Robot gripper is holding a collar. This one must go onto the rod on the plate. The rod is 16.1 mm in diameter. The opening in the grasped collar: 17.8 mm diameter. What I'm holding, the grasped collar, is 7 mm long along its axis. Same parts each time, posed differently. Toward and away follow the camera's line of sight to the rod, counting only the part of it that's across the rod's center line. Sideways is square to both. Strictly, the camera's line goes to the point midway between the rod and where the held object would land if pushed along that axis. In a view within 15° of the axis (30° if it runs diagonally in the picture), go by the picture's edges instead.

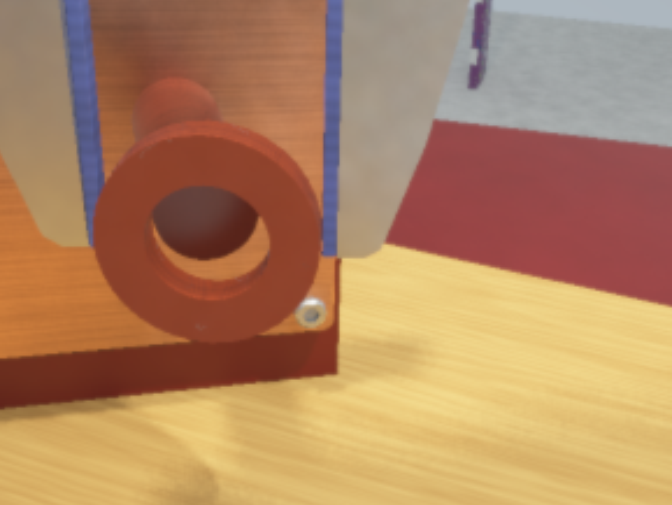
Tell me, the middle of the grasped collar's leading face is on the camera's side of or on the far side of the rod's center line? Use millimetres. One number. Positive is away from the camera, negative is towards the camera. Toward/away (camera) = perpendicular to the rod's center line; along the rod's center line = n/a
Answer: 0.1

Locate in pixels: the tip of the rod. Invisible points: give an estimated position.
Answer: (206, 211)

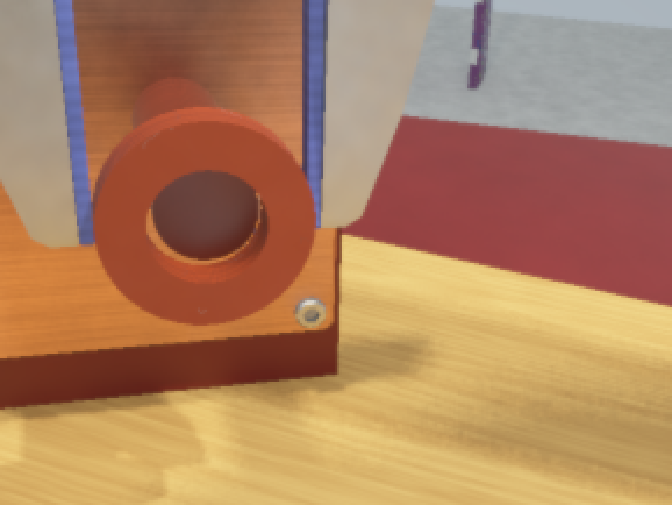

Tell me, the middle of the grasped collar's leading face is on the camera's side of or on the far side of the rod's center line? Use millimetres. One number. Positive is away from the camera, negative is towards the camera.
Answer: -0.4

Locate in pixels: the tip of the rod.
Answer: (206, 211)

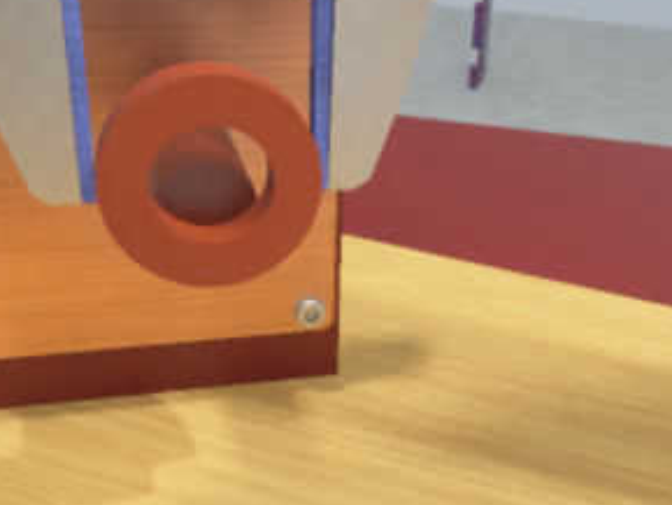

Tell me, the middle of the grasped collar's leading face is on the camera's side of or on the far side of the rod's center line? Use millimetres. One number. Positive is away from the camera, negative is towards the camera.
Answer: -6.4

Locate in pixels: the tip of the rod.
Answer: (206, 211)

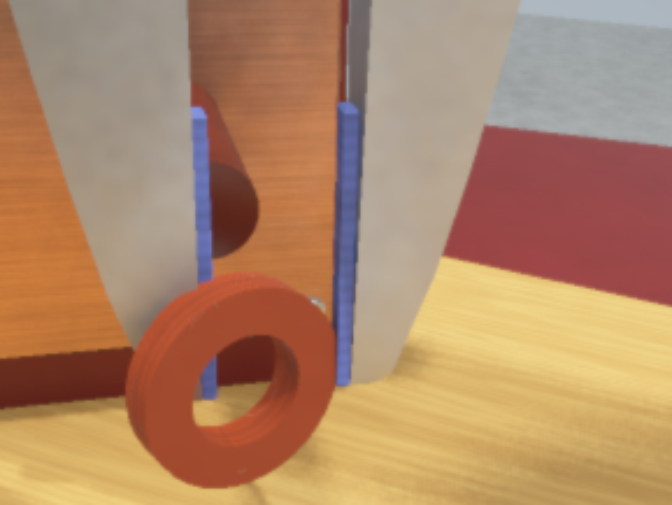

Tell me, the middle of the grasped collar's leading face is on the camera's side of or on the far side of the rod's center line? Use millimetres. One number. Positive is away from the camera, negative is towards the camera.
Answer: 19.2

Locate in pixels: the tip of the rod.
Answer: (206, 211)

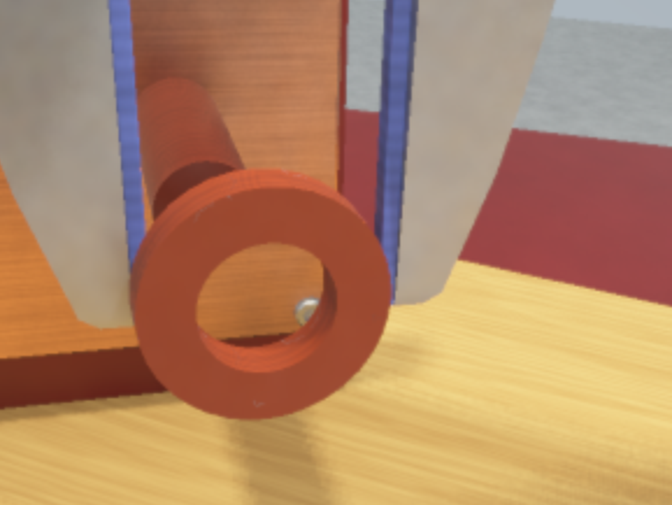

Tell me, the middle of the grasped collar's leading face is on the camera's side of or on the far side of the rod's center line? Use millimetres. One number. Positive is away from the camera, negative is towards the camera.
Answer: -0.9

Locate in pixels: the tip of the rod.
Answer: (206, 211)

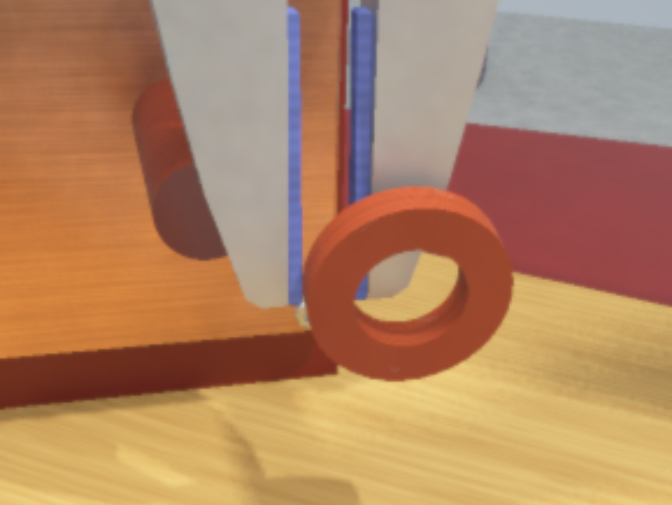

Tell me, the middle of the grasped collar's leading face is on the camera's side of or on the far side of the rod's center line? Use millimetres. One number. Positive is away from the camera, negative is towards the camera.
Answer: 21.0

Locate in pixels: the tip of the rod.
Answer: (206, 211)

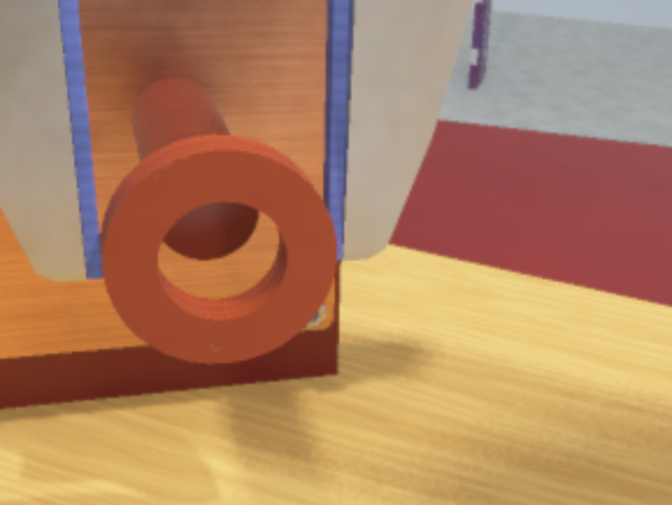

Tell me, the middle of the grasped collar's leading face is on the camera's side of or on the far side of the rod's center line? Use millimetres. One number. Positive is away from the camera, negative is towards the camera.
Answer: 0.0

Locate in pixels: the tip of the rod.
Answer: (206, 211)

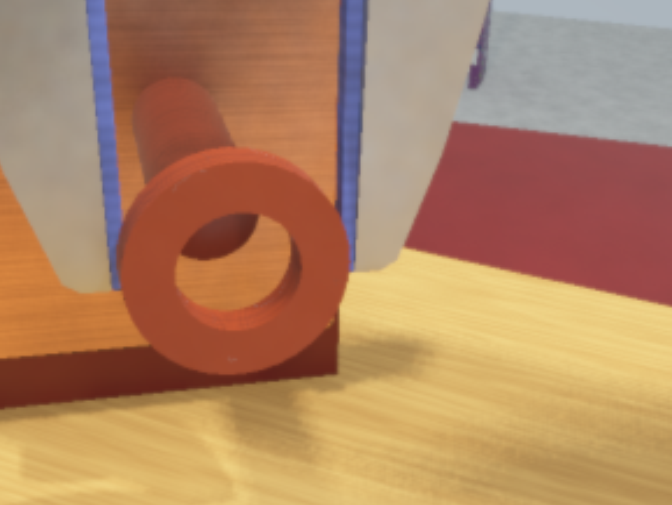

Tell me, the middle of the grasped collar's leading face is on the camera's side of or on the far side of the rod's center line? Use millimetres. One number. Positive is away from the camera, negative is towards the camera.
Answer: 2.5

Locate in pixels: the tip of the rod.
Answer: (206, 211)
